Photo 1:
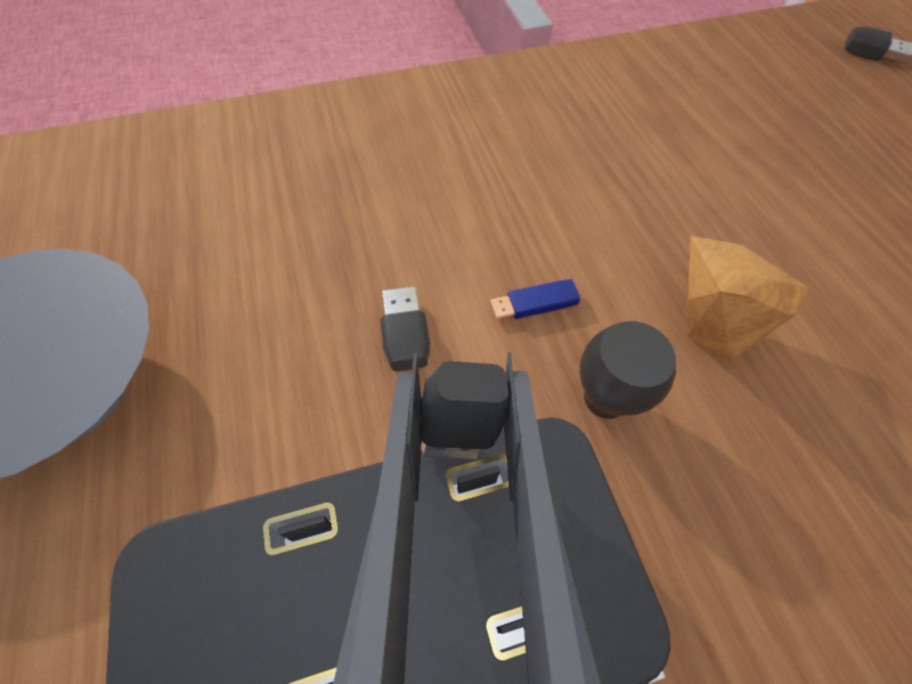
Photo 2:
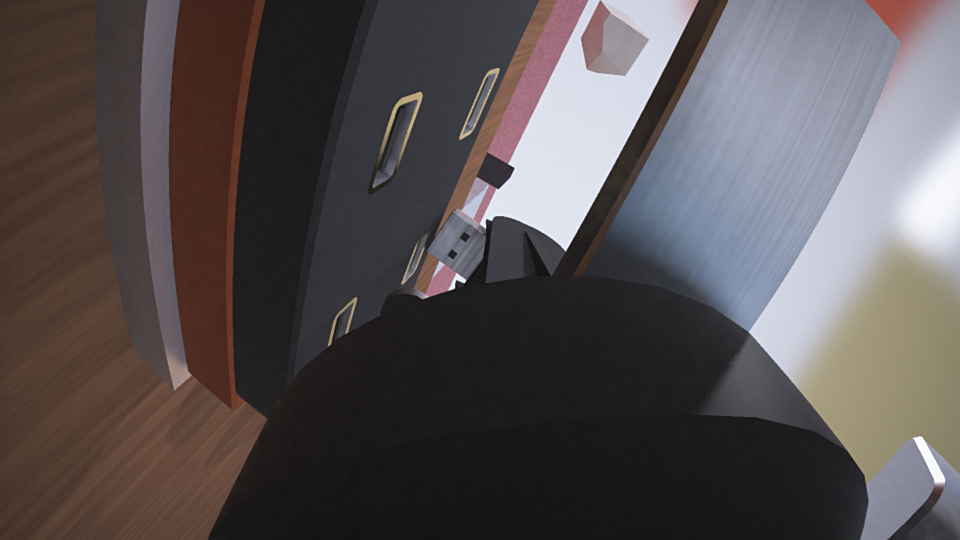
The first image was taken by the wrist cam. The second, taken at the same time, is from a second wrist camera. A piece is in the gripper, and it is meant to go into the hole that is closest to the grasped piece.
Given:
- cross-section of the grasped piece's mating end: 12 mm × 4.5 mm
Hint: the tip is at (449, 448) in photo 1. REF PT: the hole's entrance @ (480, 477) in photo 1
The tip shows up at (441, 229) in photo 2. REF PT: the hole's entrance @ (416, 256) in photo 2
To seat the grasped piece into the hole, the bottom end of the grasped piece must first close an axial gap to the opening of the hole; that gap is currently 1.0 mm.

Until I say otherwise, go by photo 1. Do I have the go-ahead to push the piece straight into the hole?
No. Tilt the piece's tail end 6° left and 6° to the near side, pivoting on its tip. Roll it 16° counterclockwise, as seen from its tail end. Shift the piece 7.6 mm right and 5.0 mm to the near side. Then slide it straight in.
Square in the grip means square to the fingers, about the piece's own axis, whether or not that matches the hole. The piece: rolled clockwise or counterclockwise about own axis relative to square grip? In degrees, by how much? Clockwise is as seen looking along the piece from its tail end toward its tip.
1° counterclockwise
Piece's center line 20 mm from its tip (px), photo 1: (463, 408)
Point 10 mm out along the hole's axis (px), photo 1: (483, 464)
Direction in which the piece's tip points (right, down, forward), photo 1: [-0.14, 0.57, 0.81]
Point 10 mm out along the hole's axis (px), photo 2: (452, 279)
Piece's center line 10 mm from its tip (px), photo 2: (475, 253)
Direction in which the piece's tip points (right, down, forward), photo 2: [-0.81, -0.59, -0.04]
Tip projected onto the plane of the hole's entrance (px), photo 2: (437, 226)
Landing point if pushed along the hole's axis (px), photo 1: (449, 450)
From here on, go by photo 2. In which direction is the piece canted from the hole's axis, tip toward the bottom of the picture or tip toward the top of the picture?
Up
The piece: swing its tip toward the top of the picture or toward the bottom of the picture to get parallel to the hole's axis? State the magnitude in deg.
5° down
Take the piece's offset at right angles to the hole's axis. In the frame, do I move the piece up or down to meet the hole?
down
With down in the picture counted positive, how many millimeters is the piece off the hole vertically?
-8.6 mm
